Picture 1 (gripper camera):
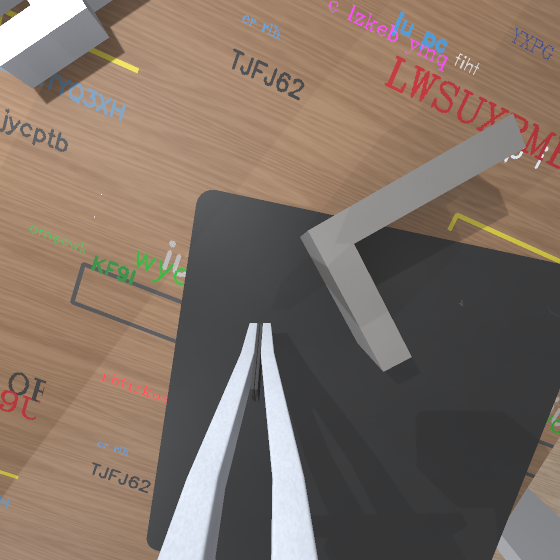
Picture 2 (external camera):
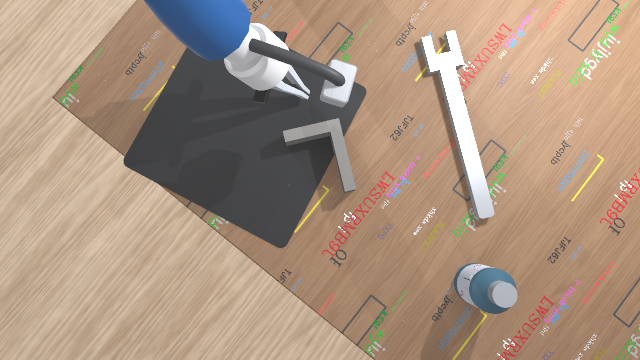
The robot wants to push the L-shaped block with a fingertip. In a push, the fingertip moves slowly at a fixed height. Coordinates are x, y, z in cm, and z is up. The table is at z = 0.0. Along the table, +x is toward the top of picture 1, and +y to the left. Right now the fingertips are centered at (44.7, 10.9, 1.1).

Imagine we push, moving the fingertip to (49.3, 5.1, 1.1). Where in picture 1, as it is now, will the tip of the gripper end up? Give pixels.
(364, 247)

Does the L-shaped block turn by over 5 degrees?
No.

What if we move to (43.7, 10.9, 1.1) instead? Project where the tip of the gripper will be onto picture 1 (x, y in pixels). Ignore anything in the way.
(260, 346)

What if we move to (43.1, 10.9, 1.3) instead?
(259, 357)

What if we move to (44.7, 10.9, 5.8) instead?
(248, 381)

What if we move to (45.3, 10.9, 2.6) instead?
(258, 329)

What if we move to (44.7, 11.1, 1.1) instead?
(255, 330)

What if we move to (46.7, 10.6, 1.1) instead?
(265, 295)
